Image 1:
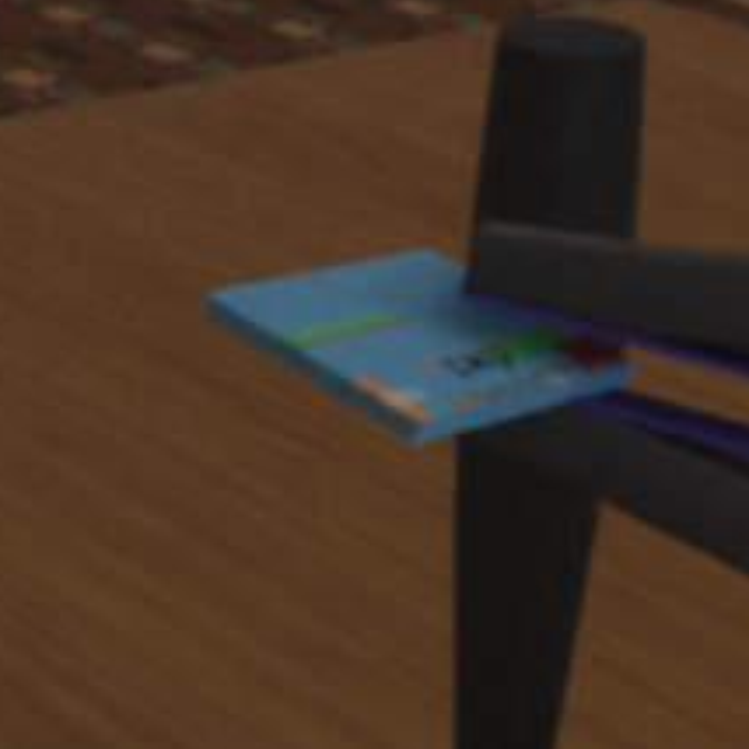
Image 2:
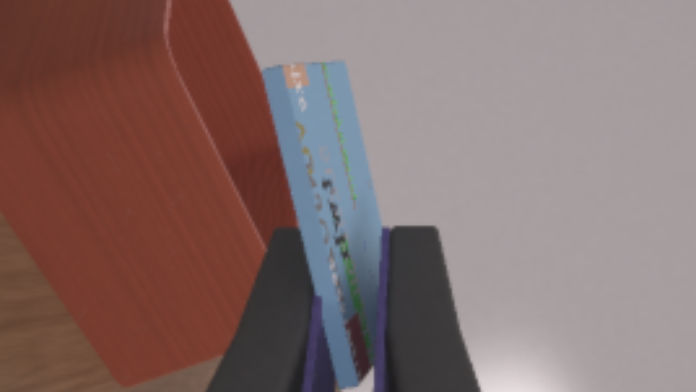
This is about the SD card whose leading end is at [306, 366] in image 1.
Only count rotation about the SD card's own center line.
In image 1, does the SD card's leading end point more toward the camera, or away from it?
Toward
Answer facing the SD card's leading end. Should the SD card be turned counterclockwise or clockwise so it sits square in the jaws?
Counterclockwise
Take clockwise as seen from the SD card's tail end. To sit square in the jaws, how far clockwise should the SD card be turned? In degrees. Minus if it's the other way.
10
